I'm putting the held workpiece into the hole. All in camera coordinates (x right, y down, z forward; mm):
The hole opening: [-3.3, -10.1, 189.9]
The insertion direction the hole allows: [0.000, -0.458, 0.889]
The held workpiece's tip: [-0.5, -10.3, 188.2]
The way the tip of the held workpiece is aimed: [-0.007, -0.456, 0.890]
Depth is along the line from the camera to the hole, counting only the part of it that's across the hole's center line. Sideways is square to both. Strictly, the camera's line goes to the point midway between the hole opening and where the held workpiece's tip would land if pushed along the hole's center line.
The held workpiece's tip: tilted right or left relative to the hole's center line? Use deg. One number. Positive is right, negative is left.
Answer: 0
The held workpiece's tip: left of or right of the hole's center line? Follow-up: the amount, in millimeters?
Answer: 3 mm right
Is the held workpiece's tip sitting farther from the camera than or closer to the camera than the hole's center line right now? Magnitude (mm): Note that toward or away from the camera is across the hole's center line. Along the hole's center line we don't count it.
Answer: 1 mm closer
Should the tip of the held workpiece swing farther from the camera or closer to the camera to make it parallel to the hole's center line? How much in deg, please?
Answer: 0°
